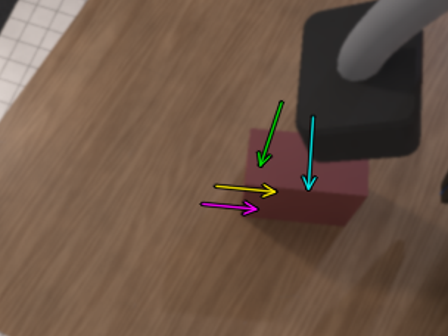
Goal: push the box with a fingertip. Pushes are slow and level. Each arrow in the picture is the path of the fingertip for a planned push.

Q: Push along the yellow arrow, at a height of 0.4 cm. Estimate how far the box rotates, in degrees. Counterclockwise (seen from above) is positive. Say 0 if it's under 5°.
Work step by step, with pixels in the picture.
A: The push goes from (215, 186) to (274, 191).
In the picture, it goes mostly right.
The center of mass is at (300, 180). Projected to the push's height, it's at (295, 194).
The push's line passes through the center of mass.
Pushing right, through the center of mass, slides it with almost no turn.
Answer: 0
